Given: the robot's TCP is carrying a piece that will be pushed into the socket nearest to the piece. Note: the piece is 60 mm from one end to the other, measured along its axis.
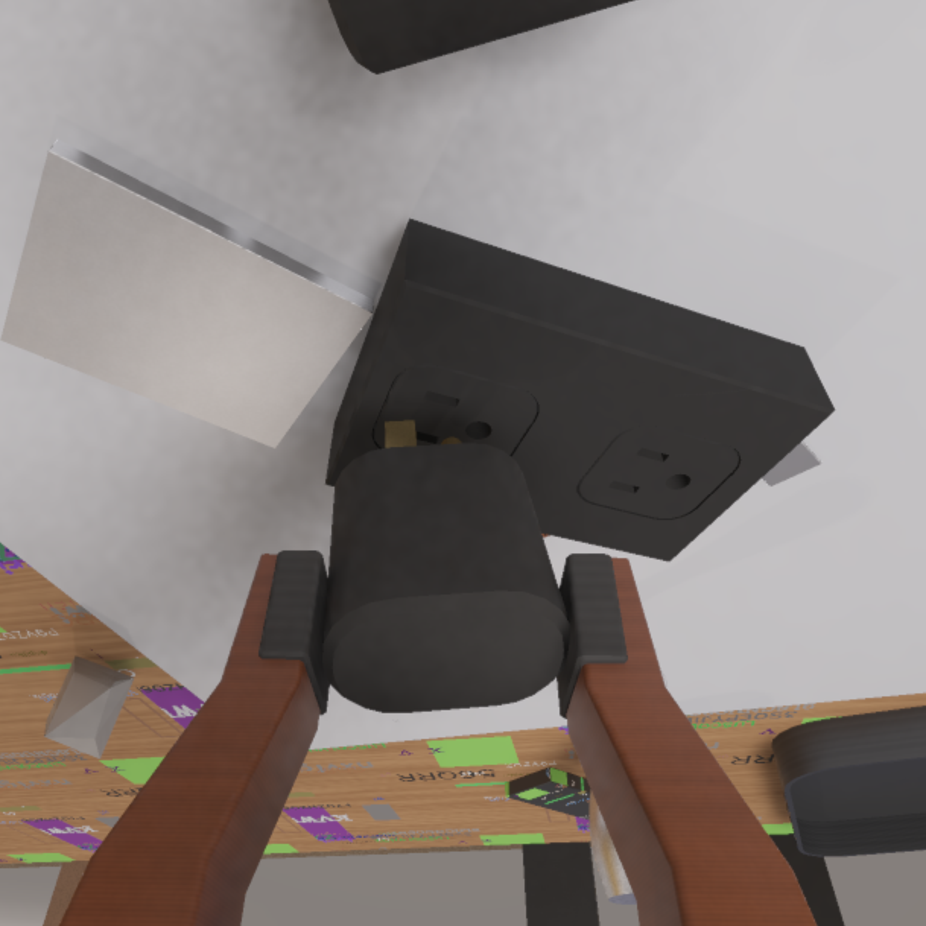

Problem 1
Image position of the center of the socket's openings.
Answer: [453, 424]

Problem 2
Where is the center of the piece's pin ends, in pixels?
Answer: [424, 446]

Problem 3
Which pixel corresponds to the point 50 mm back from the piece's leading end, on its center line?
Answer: [443, 613]

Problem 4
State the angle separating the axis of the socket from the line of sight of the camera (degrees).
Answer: 47 degrees

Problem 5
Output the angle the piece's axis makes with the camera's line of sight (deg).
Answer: 33 degrees

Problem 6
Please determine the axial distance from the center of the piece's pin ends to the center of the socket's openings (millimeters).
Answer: 4.2 mm

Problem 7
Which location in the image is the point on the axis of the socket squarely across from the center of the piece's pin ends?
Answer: [453, 438]

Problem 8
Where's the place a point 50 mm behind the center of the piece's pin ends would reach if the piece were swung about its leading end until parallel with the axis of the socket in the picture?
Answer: [416, 662]

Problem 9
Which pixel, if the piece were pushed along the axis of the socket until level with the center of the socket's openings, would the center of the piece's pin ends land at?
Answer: [424, 432]

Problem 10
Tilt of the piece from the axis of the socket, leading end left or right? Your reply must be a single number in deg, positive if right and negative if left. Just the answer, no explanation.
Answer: -5

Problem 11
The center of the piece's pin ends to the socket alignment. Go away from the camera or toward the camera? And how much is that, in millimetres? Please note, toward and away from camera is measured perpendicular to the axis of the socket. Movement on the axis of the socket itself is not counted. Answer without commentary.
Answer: toward, 2.9 mm

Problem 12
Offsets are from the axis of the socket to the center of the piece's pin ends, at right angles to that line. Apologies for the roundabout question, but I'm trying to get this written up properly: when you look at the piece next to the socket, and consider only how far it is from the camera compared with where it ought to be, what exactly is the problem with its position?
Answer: It's too far from the camera

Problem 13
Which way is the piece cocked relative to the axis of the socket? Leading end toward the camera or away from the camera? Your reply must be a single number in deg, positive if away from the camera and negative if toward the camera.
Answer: 16

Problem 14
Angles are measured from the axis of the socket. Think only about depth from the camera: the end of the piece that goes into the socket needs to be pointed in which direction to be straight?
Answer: Toward the camera

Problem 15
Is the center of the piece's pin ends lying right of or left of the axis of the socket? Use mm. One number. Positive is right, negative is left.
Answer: -6.4

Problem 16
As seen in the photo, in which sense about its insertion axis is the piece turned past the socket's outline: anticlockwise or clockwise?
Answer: anticlockwise

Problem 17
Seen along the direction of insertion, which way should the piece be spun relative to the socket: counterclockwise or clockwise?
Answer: It should be spun clockwise.
